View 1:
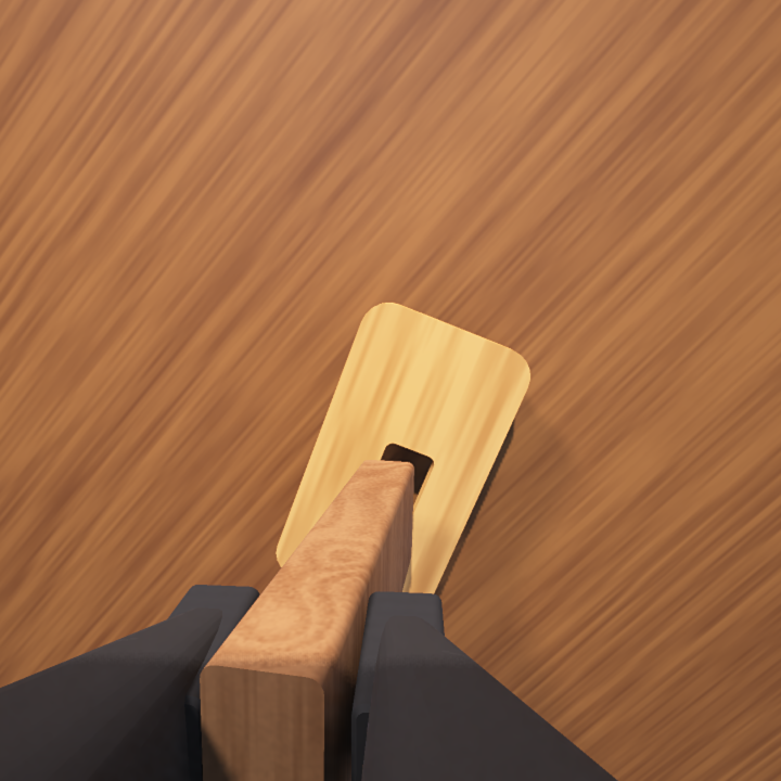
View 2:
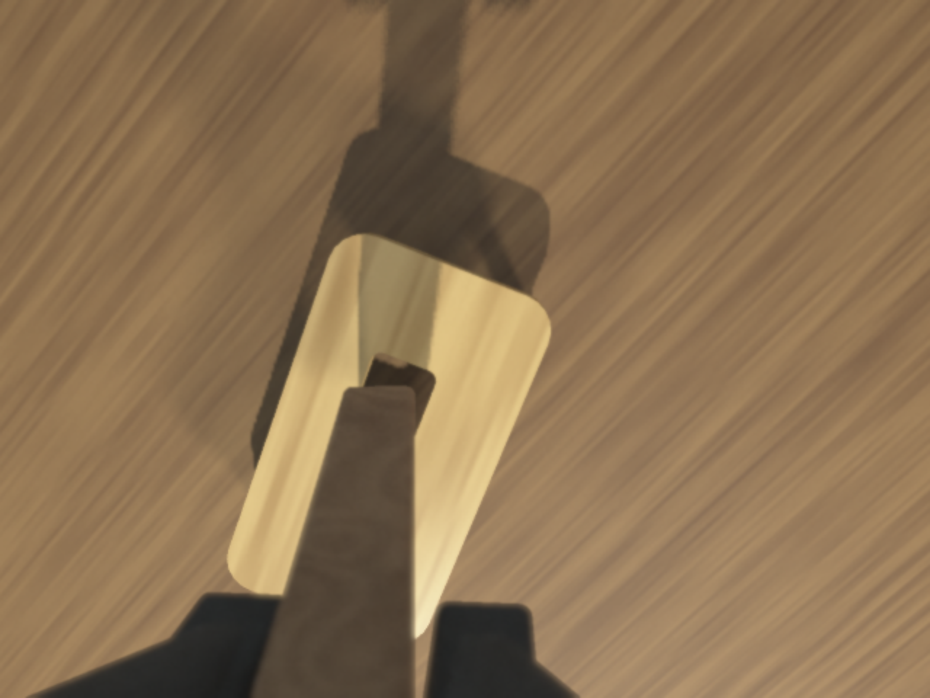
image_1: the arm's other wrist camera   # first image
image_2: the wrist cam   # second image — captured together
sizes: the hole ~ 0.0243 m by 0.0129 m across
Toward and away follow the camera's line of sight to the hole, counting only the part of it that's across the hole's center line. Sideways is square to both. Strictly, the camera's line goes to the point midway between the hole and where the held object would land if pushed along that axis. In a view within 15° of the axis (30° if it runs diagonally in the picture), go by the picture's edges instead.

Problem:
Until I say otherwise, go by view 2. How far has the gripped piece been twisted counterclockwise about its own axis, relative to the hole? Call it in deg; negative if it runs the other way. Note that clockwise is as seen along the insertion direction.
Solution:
20
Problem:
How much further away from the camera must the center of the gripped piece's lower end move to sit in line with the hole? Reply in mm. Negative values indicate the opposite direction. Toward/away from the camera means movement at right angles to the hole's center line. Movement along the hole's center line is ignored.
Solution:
-0.5
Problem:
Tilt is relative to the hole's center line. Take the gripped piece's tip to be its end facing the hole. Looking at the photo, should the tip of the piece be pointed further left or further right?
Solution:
It should be pointed further right.
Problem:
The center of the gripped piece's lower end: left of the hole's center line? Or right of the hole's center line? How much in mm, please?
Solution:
1.6 mm right
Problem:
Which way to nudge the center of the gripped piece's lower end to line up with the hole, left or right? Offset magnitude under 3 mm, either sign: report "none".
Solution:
none
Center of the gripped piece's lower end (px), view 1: (386, 511)
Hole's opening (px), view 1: (394, 493)
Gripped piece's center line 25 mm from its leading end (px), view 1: (363, 562)
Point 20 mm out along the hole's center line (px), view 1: (390, 530)
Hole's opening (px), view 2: (384, 420)
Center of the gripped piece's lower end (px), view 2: (379, 451)
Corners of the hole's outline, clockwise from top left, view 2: (374, 349), (439, 374), (394, 488), (331, 464)
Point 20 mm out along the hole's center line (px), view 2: (364, 461)
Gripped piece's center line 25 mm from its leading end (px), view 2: (370, 530)
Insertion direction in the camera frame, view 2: [0.04, -0.20, 0.98]
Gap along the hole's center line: 12.8 mm
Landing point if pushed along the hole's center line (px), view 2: (391, 426)
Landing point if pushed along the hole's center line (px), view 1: (389, 488)
